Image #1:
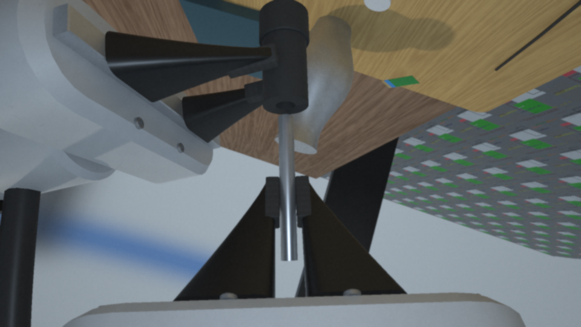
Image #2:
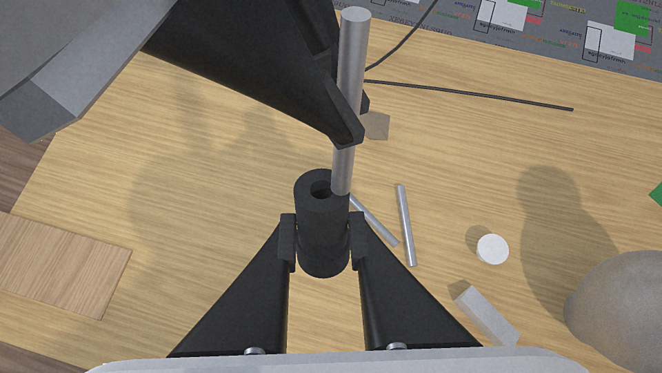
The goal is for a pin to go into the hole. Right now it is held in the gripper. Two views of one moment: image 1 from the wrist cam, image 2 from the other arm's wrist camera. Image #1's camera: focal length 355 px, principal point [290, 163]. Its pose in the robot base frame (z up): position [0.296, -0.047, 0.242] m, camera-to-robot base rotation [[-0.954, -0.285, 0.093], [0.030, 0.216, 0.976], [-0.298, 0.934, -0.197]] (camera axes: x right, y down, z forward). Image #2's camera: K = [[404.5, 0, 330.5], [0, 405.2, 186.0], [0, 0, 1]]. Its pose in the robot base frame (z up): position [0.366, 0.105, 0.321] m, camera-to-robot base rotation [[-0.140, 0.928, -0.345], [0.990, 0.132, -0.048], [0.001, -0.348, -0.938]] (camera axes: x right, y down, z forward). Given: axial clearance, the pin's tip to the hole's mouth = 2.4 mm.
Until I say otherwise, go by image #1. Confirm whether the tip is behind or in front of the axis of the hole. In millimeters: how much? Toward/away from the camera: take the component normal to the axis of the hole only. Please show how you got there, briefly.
Image #1: tip at [285, 116], hole at [285, 105]
Image #2: tip at [340, 187], hole at [321, 189]
Let g be the gap along the axis, d the offset away from image #1's camera, and s the offset to the right in image #1
s ≈ -0.1 mm
In image #1 it looks 4.9 mm out along the axis: 0.91 g + 0.41 d = 4.9
In image #2 it looks 6.4 mm across the axis (right is positive): 0.98 d + 0.2 s = 6.4
Solving: g = 2.4 mm, d = 6.6 mm
Final answer: 6.6 mm behind
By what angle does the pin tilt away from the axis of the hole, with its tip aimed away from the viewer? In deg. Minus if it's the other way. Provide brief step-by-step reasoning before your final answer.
If it were straight, the pin would be seen about 67° from end-on
It's seen about 69° from end-on
Its rear end leans 69 - 67 = 2° away from the viewer, so its tip points toward the viewer
Final answer: -2
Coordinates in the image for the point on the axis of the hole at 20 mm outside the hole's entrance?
[286, 150]
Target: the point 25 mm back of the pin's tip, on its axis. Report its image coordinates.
[287, 172]
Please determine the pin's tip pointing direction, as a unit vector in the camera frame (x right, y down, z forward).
[-0.03, -0.97, 0.23]
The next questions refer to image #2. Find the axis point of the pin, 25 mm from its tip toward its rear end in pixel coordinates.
[345, 133]
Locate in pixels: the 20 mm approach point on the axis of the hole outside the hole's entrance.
[320, 148]
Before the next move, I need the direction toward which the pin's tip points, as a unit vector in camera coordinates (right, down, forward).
[-0.04, 0.63, 0.78]
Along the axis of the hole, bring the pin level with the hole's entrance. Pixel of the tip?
[340, 192]
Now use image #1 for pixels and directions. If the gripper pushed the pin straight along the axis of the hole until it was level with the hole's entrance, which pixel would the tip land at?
[285, 111]
